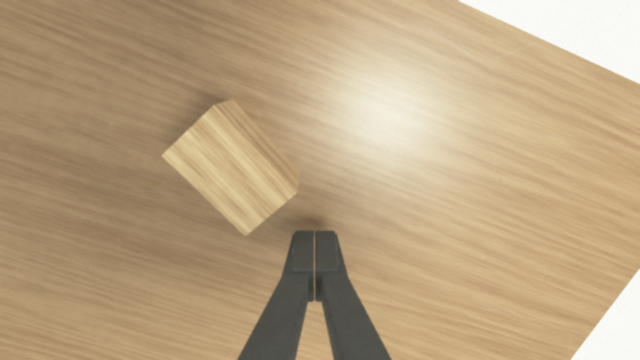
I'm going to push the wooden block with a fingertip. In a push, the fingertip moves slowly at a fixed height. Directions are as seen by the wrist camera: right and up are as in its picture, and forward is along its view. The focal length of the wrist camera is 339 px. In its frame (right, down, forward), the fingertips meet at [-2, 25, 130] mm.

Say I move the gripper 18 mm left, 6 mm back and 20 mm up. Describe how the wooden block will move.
It slides along with almost no turn.
